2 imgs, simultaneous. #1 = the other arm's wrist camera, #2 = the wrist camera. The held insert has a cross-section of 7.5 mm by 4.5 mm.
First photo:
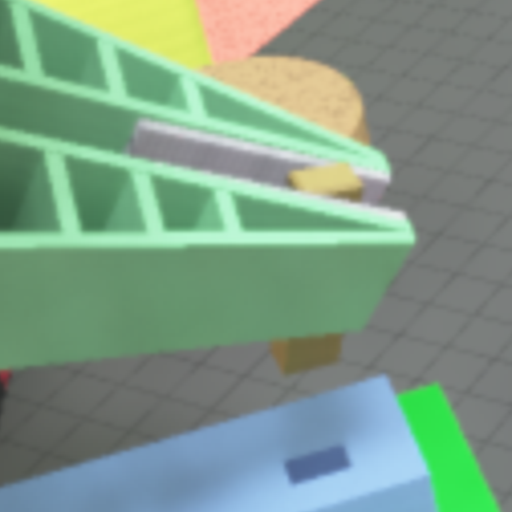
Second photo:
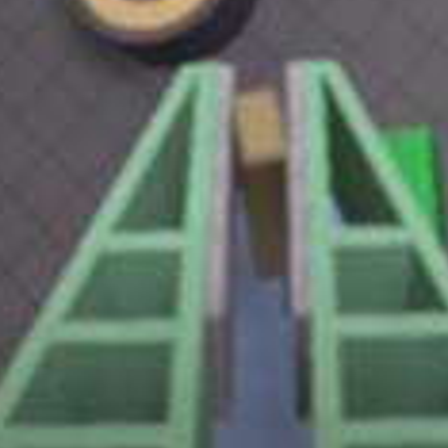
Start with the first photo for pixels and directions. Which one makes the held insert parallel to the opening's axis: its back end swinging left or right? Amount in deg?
15 degrees left
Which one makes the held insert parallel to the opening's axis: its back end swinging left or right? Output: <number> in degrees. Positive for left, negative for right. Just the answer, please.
15
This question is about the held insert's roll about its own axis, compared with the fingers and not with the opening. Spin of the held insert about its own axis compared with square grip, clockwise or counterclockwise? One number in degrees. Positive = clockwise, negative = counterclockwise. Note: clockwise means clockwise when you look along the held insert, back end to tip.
-10
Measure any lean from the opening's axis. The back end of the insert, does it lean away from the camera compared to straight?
No
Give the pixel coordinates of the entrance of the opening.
(317, 464)
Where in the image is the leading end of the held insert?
(304, 359)
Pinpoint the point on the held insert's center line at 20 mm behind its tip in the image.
(318, 244)
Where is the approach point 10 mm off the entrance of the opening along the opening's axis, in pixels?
(301, 406)
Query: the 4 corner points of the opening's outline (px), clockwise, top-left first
(282, 461), (343, 443), (352, 467), (291, 486)
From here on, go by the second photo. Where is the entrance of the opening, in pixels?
(302, 282)
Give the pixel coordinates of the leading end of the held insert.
(268, 250)
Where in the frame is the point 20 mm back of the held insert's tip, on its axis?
(262, 174)
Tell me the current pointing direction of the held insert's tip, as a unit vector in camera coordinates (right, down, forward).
[0.02, 0.53, 0.85]
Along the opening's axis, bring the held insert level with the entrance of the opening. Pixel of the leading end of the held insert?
(302, 267)
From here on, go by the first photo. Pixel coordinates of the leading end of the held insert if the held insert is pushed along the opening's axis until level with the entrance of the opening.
(331, 460)
